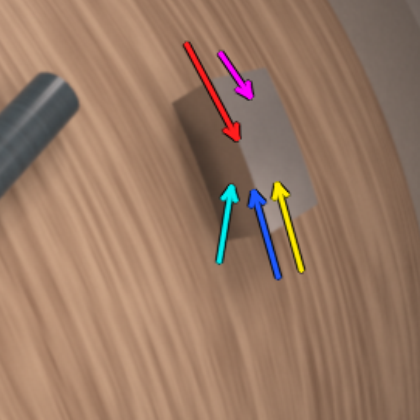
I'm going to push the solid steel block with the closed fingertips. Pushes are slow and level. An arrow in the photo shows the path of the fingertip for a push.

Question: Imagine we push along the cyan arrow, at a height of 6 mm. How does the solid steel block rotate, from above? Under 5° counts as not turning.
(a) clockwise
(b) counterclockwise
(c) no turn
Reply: b
